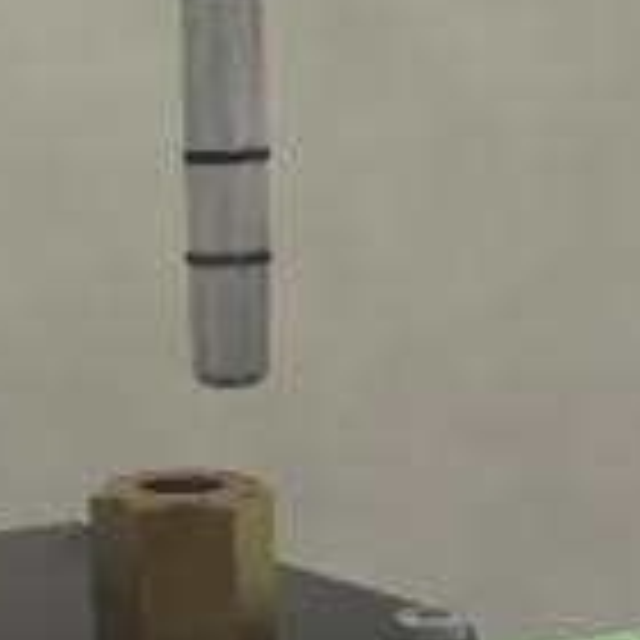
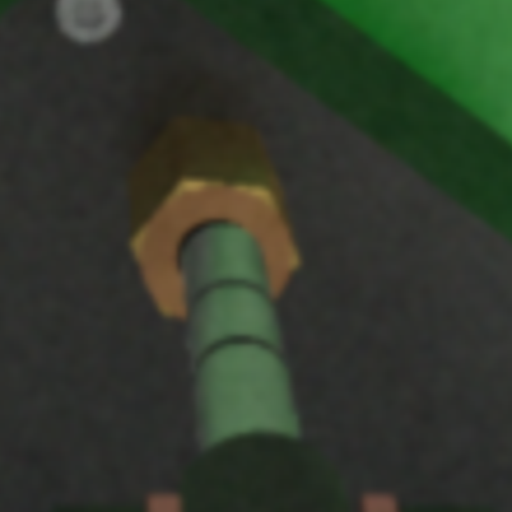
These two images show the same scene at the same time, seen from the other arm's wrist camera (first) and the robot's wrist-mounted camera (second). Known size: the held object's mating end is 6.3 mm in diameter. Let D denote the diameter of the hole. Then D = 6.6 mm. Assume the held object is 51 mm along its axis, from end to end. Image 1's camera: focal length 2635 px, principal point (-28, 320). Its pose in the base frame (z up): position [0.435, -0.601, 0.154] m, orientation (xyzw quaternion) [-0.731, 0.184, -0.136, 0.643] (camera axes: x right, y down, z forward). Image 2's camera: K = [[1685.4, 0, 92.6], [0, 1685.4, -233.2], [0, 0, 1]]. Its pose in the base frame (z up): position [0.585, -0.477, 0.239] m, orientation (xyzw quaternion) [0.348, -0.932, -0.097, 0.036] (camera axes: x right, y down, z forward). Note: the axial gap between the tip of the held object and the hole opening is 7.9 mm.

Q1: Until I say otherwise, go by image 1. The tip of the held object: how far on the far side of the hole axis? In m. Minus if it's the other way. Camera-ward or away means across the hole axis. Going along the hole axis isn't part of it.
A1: -0.0011
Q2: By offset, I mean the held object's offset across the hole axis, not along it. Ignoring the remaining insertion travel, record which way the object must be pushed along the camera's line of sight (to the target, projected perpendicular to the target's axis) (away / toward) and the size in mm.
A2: Away, 1.1 mm
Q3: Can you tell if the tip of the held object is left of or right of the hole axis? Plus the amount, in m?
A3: 0.0040 m right
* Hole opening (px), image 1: (181, 486)
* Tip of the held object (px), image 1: (231, 382)
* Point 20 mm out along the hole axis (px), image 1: (173, 221)
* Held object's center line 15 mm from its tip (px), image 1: (226, 181)
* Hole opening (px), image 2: (216, 255)
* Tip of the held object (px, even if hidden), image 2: (222, 257)
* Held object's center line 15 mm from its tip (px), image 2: (238, 366)
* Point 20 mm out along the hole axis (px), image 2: (236, 396)
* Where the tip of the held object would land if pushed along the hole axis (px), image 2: (214, 208)
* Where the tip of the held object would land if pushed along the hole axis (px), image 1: (234, 487)
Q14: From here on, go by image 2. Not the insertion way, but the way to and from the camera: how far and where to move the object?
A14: 4.1 mm farther from the camera
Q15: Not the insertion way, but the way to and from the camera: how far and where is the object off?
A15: 4.1 mm too close to the camera
